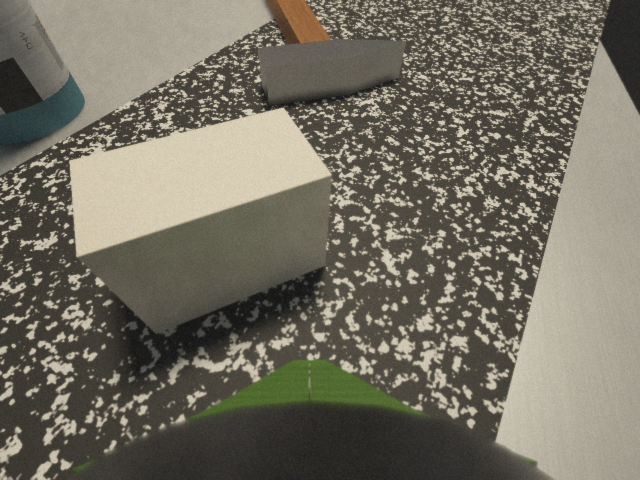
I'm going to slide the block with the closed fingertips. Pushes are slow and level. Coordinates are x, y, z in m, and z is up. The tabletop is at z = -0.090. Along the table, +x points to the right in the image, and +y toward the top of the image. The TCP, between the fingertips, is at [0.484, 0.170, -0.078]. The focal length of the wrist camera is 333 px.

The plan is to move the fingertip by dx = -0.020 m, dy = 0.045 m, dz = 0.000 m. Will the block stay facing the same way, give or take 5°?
No

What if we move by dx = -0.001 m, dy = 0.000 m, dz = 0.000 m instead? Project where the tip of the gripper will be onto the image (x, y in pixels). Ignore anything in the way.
[304, 371]

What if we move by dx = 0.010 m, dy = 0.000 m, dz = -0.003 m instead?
[346, 375]

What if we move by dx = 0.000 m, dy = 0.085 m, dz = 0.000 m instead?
[314, 162]
